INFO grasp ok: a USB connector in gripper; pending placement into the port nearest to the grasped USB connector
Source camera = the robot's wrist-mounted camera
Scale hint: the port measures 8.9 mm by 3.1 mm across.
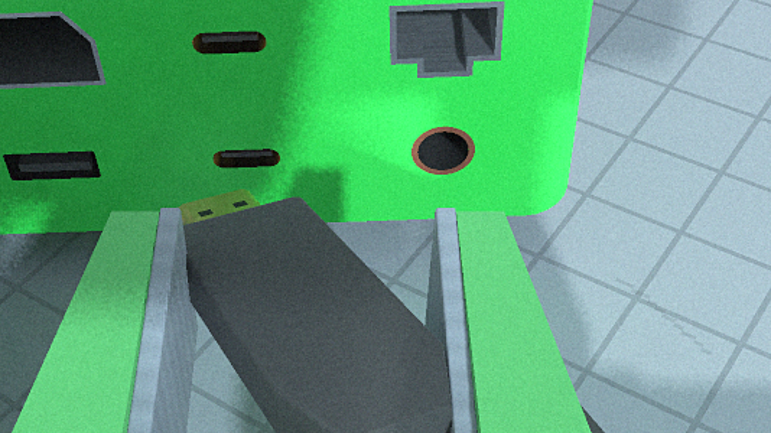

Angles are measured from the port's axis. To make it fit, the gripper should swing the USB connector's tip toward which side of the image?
Right
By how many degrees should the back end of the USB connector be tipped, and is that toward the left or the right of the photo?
21°, toward the left.
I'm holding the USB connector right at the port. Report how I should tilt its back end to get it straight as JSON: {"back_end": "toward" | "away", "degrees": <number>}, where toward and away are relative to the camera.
{"back_end": "away", "degrees": 21}
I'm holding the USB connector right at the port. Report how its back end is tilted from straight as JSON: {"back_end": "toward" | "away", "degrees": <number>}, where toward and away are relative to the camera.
{"back_end": "toward", "degrees": 21}
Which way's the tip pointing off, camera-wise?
Away from the camera.
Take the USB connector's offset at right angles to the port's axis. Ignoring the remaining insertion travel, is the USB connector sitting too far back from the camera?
No.
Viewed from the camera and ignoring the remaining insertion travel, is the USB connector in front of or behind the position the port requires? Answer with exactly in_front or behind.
in_front
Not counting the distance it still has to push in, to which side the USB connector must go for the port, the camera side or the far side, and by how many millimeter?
To the far side, 0.7 mm.
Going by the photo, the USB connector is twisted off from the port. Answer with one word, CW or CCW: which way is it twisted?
CW
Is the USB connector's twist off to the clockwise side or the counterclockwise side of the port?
clockwise
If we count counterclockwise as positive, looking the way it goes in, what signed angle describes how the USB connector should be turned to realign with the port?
3°
